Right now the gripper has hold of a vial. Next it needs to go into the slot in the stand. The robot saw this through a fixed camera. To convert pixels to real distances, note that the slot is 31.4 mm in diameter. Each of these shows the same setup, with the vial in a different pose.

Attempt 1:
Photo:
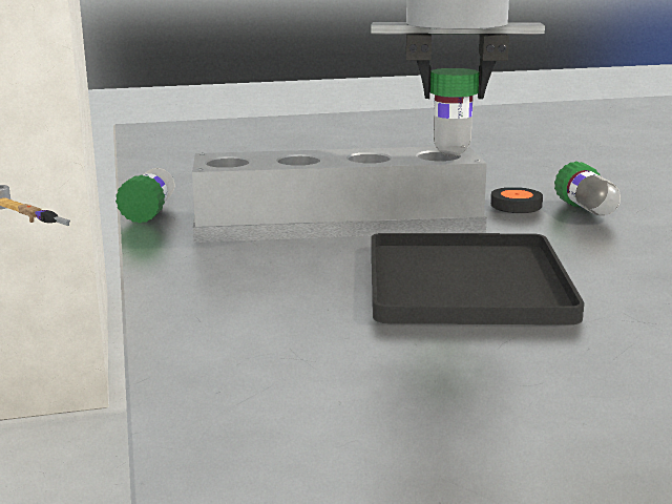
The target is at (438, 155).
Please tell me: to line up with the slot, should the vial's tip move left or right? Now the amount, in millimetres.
9.8 mm left

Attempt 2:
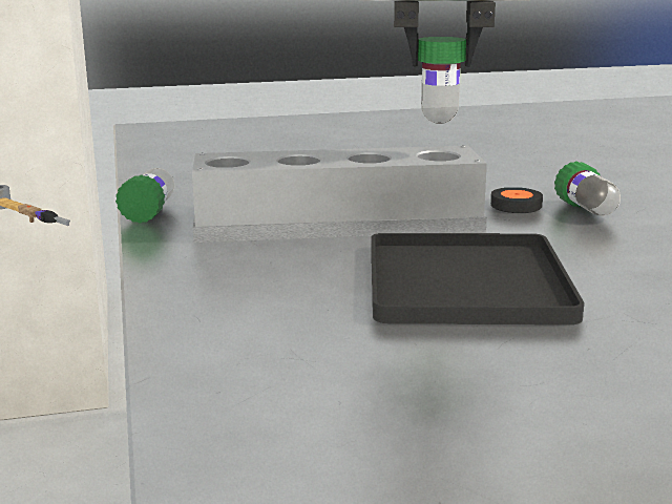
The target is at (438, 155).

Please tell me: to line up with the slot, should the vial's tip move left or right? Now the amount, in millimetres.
0.0 mm

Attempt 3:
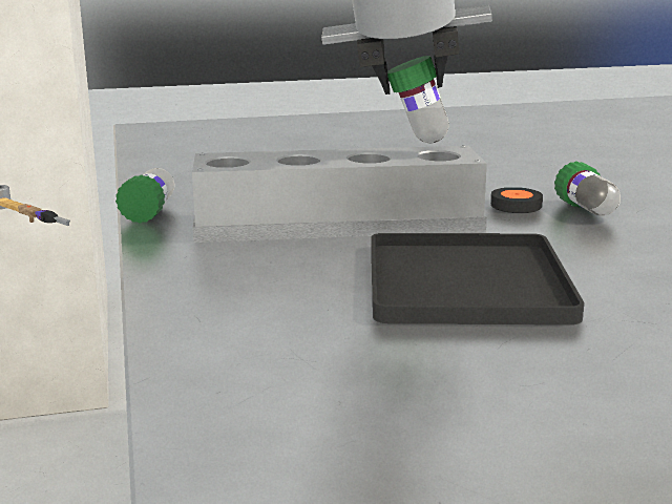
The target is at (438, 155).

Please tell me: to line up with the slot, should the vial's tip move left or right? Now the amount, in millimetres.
1.7 mm right

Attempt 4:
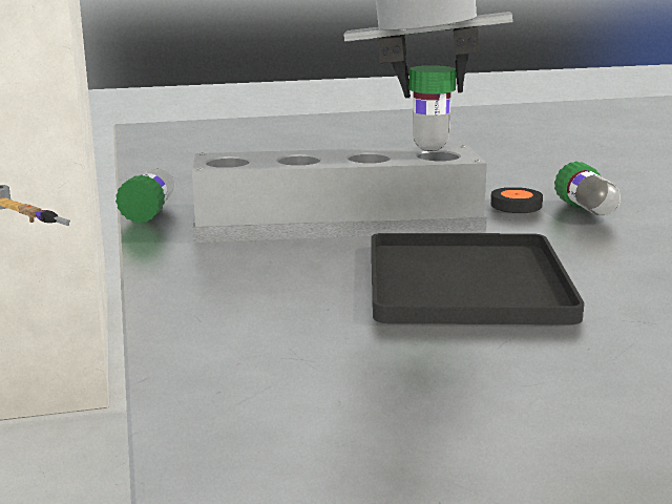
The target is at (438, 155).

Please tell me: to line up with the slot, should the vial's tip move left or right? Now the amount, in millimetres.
6.0 mm right

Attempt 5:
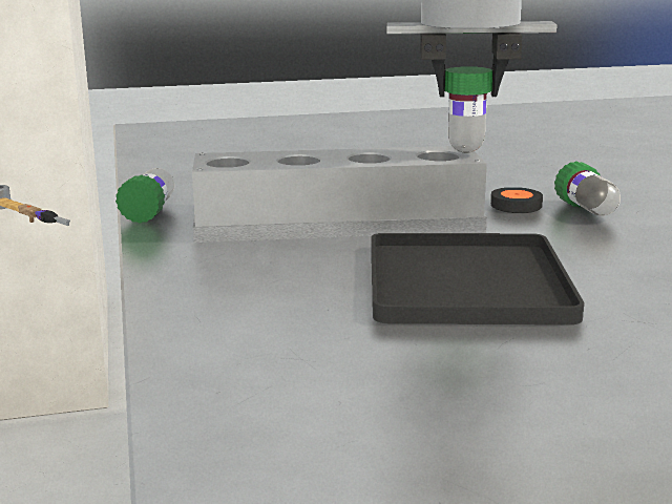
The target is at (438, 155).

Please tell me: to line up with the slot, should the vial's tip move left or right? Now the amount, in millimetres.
20.5 mm left

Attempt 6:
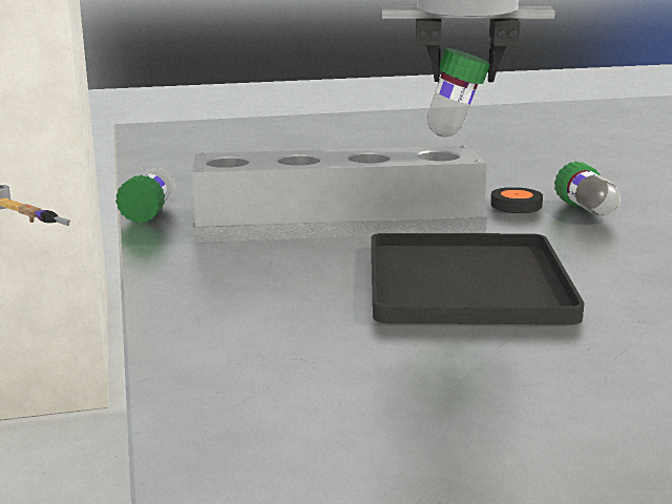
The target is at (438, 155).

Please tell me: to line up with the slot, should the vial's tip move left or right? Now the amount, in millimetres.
0.2 mm left

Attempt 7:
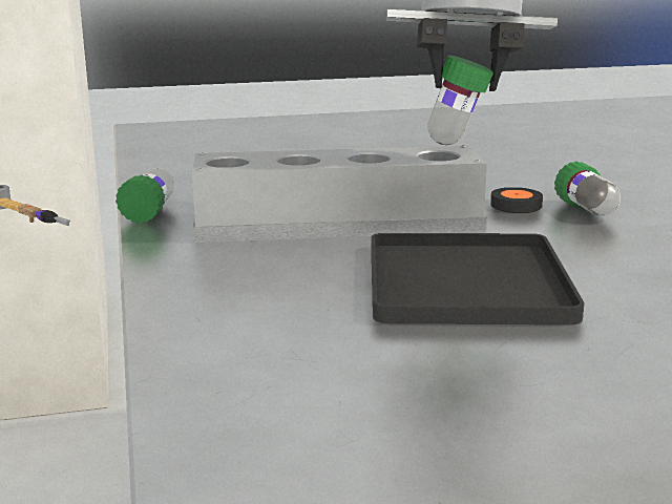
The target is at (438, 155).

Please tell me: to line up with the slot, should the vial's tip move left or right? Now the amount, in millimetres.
0.8 mm left

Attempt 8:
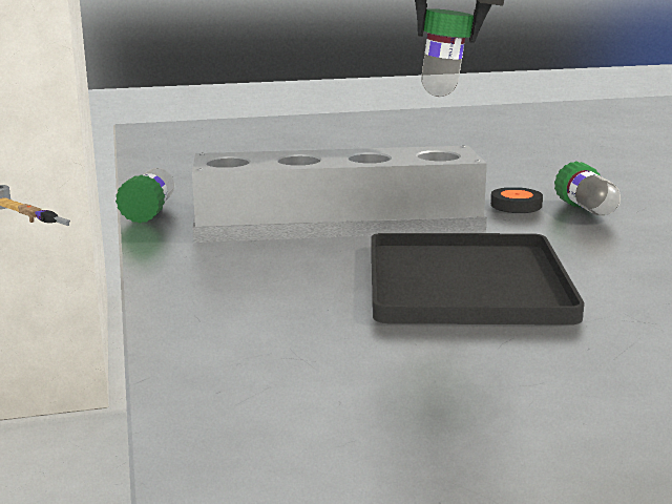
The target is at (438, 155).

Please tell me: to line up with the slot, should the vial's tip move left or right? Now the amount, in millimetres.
2.2 mm right
